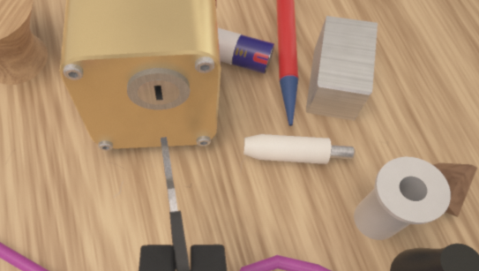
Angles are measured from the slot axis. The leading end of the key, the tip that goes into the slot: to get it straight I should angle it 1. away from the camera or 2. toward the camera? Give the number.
2

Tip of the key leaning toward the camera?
No

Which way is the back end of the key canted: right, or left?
It's canted right.

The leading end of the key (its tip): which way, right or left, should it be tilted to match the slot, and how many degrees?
Right, 5°

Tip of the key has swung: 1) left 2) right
1

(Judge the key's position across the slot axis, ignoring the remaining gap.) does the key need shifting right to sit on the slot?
no

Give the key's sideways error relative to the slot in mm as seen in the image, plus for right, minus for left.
+1.5 mm

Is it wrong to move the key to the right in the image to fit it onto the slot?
Yes

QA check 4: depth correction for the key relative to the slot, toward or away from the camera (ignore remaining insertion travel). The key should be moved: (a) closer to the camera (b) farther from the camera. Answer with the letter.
a

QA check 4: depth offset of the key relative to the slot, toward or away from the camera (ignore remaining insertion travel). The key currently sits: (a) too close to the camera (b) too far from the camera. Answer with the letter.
b

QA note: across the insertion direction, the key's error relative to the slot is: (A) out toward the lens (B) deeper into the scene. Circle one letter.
B
